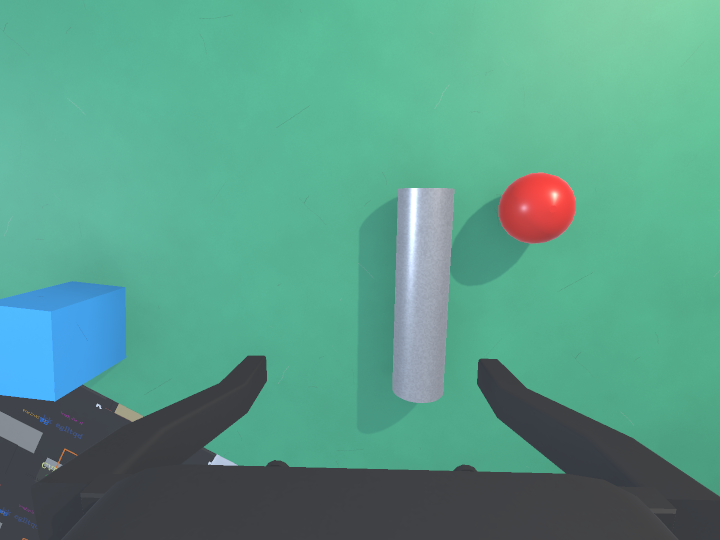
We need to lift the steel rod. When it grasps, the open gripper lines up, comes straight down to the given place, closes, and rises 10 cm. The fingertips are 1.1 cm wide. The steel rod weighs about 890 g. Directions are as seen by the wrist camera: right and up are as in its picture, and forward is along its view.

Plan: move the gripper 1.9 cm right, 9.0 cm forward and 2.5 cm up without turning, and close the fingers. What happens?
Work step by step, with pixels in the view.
Open fingertips: (332, 293) and (462, 294)
Their height above the table: 1.3 cm
Way in: clear.
The fingers overlap it by 2.0 cm from their tips.
Width at the pads: 3.2 cm
Once gripped, the pads press on it head-on.
Weight: about 890 g
Center of mass: (421, 294), 0.1 cm horizontally from the middle of where it's gripped
The pads can hold that.
Answer: It's held firmly, and lifts cleanly.
